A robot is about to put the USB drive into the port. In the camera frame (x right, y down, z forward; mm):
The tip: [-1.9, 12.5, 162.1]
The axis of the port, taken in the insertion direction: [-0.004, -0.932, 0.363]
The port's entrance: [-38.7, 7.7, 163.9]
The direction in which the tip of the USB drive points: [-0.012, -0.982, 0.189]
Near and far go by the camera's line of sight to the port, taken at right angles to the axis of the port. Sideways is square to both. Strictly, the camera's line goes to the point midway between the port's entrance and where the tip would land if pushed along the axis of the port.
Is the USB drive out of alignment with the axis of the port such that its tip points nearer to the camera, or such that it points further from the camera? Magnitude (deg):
Nearer, 10 degrees

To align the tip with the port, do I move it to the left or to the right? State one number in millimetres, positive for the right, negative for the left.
-37

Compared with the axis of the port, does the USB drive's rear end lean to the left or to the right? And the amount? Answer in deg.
Right, 2 degrees
